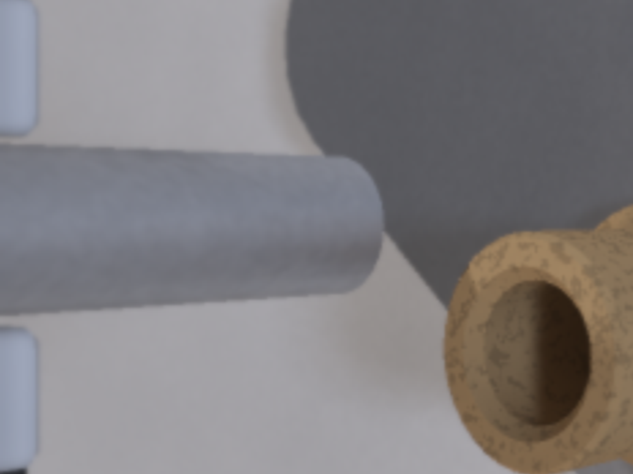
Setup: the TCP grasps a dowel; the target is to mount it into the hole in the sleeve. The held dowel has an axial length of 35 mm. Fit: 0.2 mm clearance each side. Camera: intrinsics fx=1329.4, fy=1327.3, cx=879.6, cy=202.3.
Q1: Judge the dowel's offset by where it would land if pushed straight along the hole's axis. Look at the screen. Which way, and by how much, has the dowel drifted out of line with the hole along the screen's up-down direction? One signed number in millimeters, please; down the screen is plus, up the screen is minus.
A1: -9.2 mm

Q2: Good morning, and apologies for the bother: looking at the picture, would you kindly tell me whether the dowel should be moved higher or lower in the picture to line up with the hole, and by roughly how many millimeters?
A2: Lower, by 9.2 mm

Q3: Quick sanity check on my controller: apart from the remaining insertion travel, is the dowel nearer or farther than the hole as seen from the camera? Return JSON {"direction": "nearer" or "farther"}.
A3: {"direction": "farther"}

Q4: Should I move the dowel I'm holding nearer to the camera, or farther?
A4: I should move it nearer.

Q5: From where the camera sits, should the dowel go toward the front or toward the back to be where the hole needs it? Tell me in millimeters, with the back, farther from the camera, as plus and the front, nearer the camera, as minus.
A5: -11.9 mm
